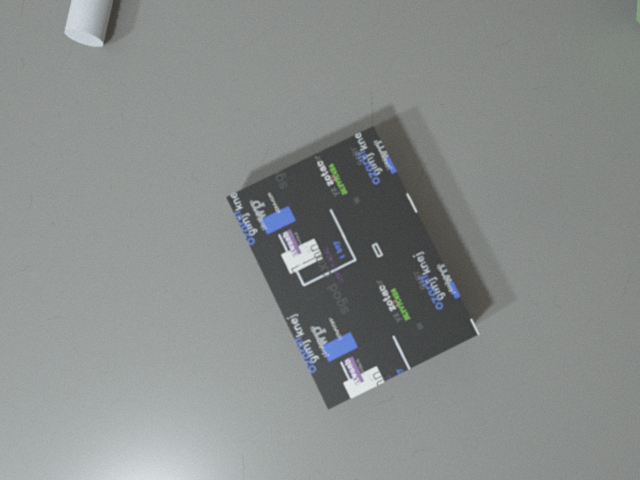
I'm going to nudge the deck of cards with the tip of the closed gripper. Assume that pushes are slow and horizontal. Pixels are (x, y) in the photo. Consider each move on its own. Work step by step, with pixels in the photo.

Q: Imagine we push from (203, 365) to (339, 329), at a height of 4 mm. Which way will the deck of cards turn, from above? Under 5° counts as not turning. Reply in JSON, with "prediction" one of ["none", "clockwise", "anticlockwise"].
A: Center of mass: (350, 265)
Looking along the push, its line passes 25 mm right of the center of mass.
Pushing on the right turns it counterclockwise.
Answer: {"prediction": "anticlockwise"}

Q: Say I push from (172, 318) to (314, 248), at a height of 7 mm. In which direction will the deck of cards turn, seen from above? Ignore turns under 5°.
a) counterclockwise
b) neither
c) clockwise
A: Center of mass: (350, 265)
Looking along the push, its line passes 13 mm left of the center of mass.
Pushing on the left turns it clockwise.
Answer: c

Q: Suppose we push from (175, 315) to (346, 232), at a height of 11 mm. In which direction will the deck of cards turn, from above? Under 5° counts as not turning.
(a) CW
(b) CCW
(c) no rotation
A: Center of mass: (350, 265)
Looking along the push, its line passes 14 mm left of the center of mass.
Pushing on the left turns it clockwise.
Answer: a

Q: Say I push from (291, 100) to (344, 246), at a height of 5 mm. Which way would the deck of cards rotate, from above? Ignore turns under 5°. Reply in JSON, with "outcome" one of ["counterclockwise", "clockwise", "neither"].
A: Center of mass: (350, 265)
Looking along the push, its line passes 1 mm left of the center of mass.
That leaves almost no lever to turn it.
Answer: {"outcome": "neither"}

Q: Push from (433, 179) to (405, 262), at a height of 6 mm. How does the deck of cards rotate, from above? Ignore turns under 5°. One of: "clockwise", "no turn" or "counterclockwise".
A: Center of mass: (350, 265)
Looking along the push, its line passes 22 mm left of the center of mass.
Pushing on the left turns it clockwise.
Answer: clockwise
